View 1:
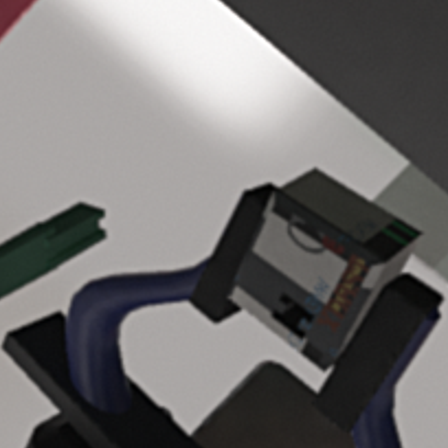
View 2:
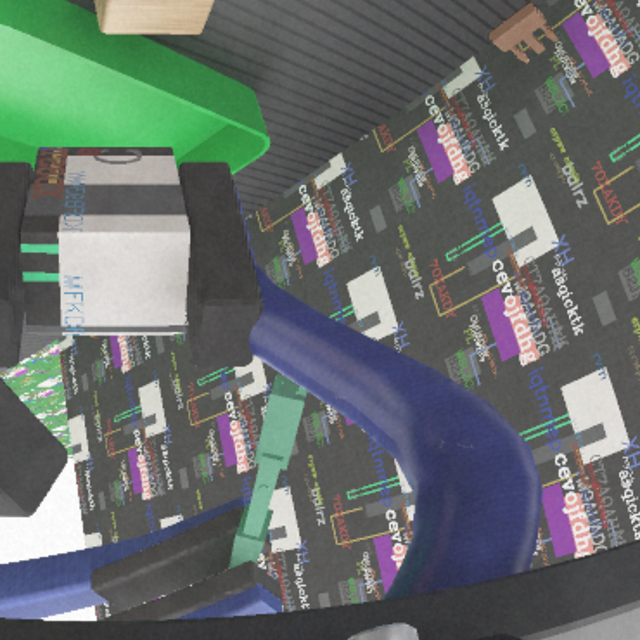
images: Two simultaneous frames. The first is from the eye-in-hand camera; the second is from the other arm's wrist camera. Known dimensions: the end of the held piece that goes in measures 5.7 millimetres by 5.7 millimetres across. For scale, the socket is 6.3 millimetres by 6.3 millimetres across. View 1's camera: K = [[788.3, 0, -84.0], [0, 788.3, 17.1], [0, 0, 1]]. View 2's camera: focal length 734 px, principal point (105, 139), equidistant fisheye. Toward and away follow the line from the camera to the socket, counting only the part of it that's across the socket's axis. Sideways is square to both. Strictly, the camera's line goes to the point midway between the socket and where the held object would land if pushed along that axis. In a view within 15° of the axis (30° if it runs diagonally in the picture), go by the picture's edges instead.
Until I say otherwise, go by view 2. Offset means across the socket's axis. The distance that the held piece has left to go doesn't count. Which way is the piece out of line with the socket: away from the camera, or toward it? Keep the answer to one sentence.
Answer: It is out of line away from the camera.

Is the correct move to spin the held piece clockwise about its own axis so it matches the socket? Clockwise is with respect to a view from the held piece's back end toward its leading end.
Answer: yes

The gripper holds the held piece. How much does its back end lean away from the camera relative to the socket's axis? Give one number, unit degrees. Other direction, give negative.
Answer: -1.0

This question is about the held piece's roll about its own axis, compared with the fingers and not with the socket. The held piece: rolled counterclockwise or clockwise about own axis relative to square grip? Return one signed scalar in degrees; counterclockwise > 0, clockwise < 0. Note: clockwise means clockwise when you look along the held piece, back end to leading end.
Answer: 21.6

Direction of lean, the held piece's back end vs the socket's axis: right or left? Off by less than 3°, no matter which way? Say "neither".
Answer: neither

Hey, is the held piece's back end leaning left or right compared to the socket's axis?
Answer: left

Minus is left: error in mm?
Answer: 30.2 mm
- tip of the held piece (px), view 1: (94, 219)
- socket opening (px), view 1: (292, 316)
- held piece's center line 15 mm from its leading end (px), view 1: (40, 249)
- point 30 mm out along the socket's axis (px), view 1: (194, 390)
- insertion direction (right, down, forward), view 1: [0.79, -0.17, 0.59]
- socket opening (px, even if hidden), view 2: (92, 310)
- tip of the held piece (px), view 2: (290, 387)
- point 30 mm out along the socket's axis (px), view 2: (94, 460)
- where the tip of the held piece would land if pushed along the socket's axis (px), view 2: (308, 283)
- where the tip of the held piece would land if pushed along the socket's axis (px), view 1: (160, 187)
